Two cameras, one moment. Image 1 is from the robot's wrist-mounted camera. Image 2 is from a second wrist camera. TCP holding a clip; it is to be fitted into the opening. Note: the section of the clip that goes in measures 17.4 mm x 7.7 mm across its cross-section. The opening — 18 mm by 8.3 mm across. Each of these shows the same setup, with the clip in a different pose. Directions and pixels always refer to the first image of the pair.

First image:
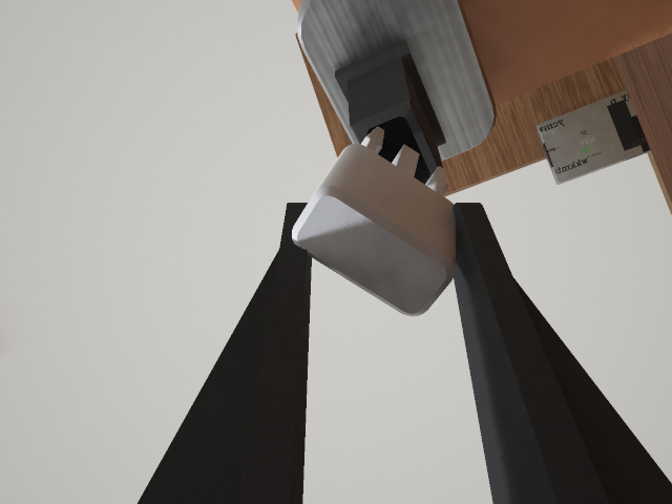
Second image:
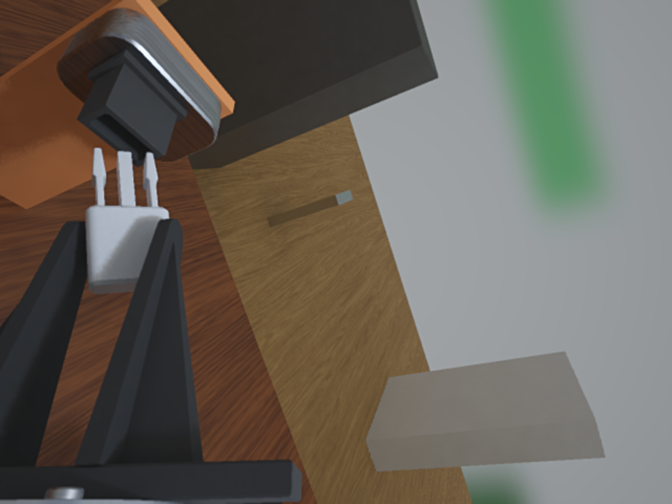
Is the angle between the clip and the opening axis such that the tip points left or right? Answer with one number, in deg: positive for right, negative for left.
+8.0

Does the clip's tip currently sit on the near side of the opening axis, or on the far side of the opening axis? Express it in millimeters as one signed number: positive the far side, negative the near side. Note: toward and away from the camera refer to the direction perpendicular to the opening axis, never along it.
-2.4

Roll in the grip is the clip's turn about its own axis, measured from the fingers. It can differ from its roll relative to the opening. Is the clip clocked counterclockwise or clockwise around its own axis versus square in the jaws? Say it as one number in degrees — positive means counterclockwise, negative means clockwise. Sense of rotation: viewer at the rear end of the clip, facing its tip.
-30.6
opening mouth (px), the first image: (401, 158)
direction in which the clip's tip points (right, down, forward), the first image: [0.19, -0.42, 0.89]

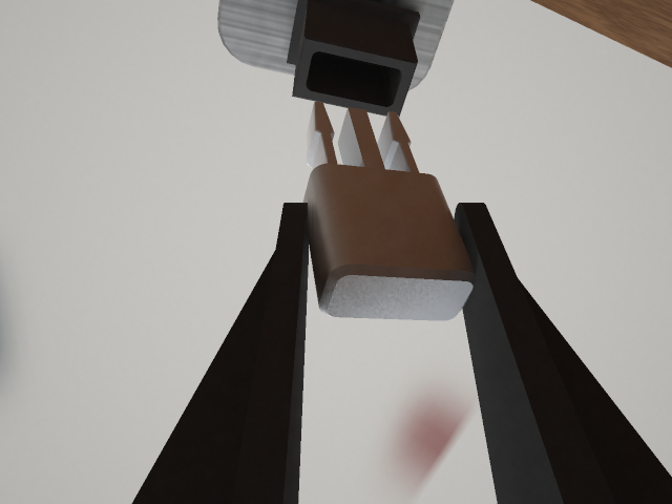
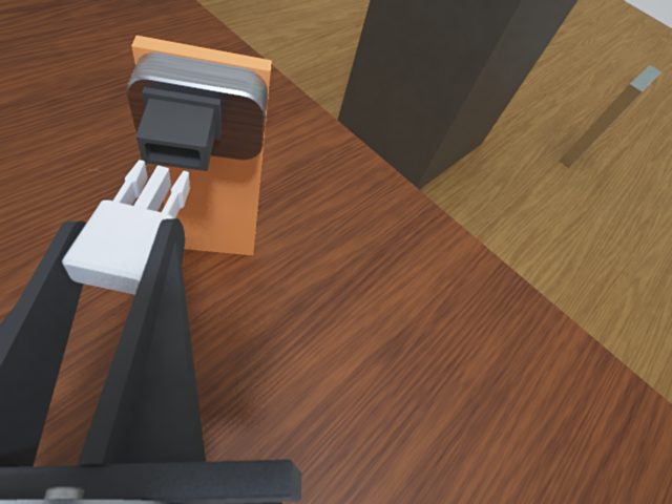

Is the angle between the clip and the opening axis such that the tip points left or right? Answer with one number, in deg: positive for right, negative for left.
-7.9

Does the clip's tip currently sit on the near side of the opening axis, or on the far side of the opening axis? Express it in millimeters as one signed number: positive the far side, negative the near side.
+3.0

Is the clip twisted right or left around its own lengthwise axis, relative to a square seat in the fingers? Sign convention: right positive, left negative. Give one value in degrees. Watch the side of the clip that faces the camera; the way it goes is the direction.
+13.7
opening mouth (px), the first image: (353, 80)
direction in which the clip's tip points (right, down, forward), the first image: [-0.14, -0.72, 0.68]

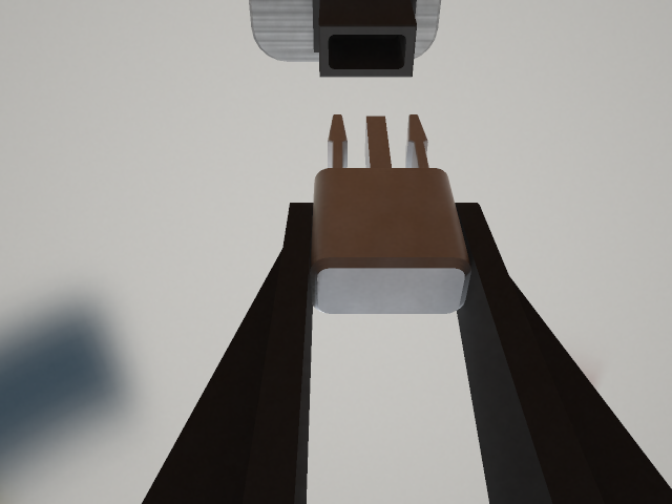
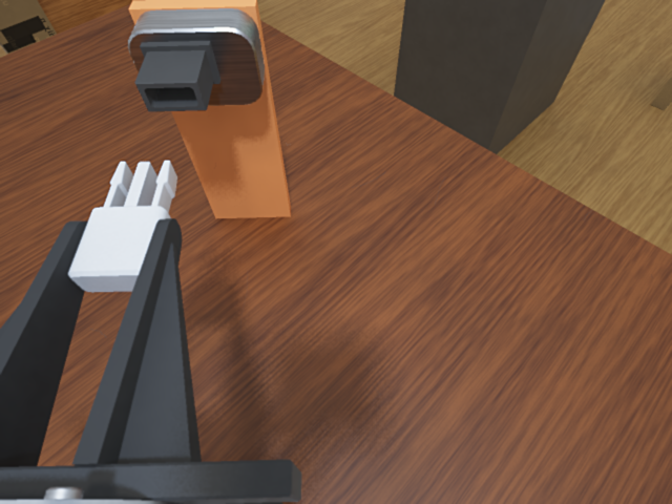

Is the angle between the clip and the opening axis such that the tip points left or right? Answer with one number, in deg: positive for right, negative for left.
0.0

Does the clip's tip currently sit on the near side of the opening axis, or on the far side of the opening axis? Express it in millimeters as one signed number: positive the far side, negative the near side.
0.0

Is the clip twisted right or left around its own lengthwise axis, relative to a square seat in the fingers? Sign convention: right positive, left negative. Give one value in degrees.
0.0
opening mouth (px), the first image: (366, 52)
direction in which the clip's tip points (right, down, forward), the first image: [0.00, -0.66, 0.75]

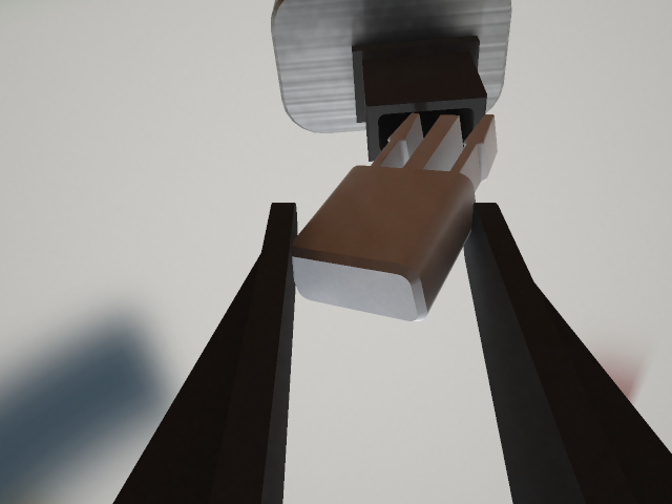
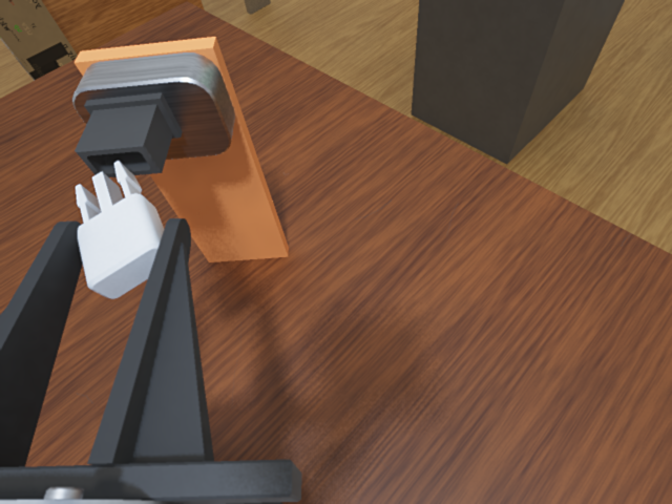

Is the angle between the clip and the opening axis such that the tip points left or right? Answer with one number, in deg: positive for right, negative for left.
+27.6

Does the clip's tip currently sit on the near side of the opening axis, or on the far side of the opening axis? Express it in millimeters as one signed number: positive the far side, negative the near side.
-1.1

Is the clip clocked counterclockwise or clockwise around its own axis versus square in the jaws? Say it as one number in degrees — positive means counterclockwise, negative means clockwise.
+15.8
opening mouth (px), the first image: (425, 130)
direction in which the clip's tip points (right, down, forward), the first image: [0.46, -0.64, 0.61]
